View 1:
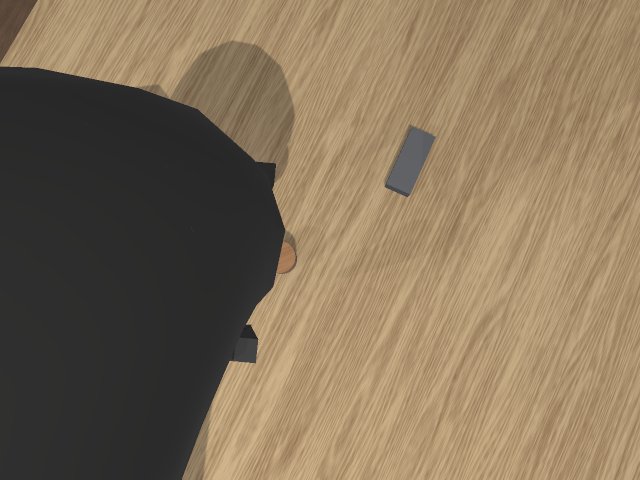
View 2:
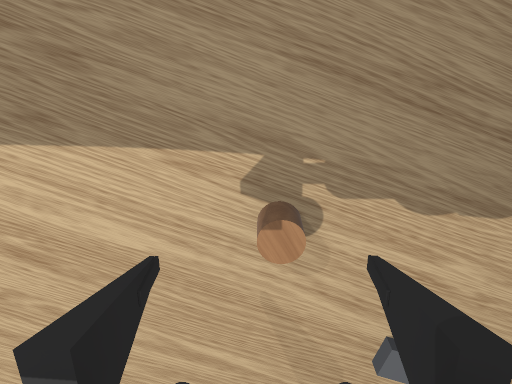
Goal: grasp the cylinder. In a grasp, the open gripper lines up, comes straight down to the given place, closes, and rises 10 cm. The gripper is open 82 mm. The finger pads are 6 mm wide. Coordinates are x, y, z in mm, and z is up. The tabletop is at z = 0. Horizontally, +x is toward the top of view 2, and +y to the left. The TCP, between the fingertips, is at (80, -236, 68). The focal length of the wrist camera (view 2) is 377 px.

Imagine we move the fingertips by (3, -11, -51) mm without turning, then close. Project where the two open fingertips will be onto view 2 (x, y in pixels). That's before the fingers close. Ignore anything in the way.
(204, 206) and (362, 205)

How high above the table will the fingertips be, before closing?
18 mm

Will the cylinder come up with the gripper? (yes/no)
no
